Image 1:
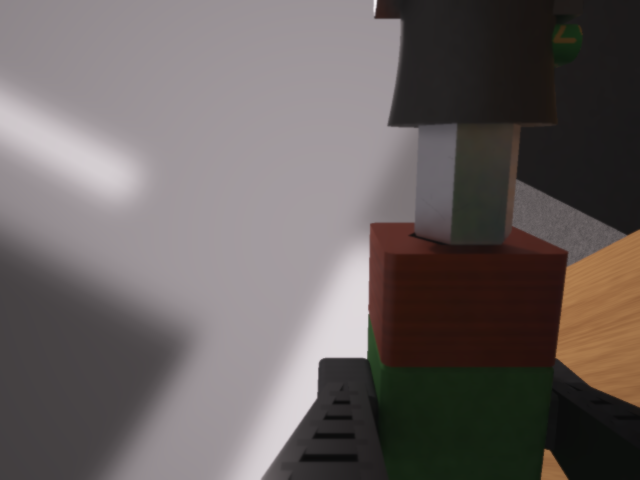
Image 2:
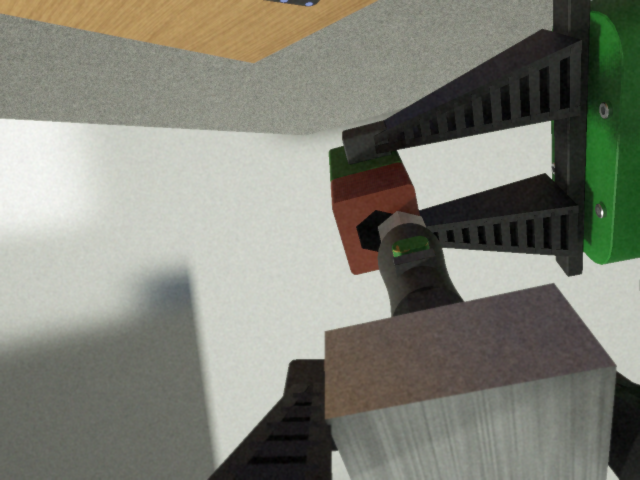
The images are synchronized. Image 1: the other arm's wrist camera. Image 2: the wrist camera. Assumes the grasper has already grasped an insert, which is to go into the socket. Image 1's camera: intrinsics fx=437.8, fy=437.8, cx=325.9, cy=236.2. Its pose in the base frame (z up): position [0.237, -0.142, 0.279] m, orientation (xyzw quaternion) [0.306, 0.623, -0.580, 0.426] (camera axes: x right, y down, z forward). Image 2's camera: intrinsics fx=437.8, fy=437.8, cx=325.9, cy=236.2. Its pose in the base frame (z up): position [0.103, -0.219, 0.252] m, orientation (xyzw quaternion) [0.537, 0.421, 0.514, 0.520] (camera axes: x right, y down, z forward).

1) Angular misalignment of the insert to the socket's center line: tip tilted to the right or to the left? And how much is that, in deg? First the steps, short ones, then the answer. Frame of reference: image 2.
Tip at [401, 231]
50 mm back along its center line: [438, 349]
If it were straight, that would be at [440, 349]
The difference has a component of 2.6 px to the left
At about 4.85 px/mm, that's 2.6 / 4.85 = 0.5 mm
Its tail end leans asin(0.5 / 50) = 1° that way, so its tip points to the right
=> 1 degree right
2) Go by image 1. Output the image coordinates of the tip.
[462, 235]
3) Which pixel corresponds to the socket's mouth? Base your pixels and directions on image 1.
[454, 235]
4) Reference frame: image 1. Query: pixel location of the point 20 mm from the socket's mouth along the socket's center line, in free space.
[462, 116]
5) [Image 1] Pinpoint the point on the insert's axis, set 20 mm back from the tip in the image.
[471, 105]
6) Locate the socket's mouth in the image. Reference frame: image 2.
[381, 232]
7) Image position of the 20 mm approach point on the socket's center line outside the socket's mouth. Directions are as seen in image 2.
[390, 268]
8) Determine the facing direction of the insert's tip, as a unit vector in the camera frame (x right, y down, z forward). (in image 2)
[-0.01, -0.51, 0.86]
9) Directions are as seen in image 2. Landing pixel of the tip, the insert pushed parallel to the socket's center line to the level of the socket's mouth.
[400, 229]
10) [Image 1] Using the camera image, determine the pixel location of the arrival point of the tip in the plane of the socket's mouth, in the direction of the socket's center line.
[462, 243]
